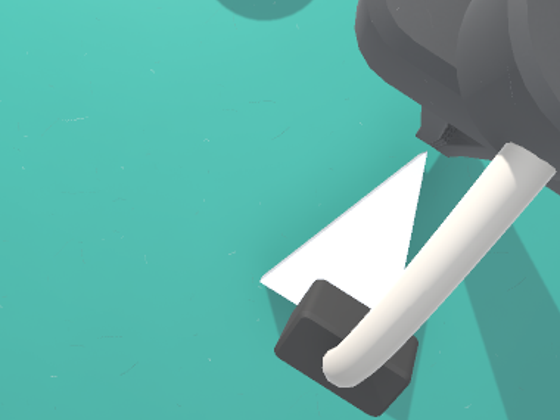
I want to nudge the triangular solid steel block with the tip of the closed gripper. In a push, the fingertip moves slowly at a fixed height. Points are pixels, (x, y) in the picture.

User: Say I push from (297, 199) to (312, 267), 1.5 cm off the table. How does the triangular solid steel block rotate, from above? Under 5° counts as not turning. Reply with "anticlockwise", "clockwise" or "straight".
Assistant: anticlockwise
